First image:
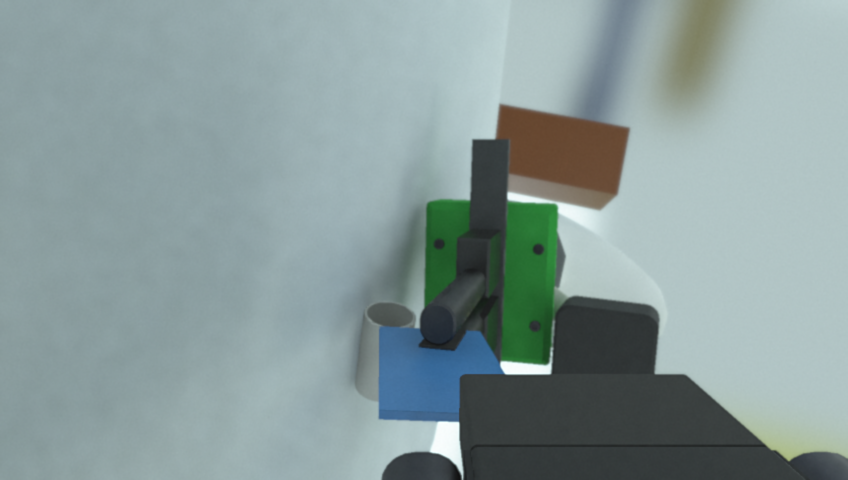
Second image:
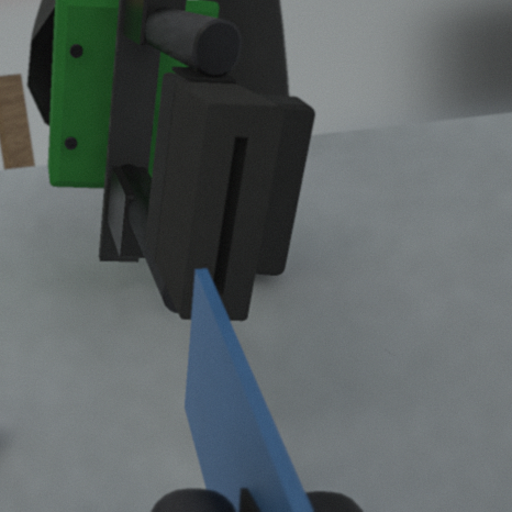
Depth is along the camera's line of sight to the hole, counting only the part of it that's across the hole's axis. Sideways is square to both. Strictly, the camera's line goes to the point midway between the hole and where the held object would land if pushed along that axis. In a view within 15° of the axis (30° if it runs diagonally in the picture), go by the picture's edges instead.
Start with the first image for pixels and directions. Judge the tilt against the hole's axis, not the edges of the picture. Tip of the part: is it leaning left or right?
Right.
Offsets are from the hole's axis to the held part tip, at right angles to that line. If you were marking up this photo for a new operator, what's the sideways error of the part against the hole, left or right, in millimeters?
Left, 22.6 mm
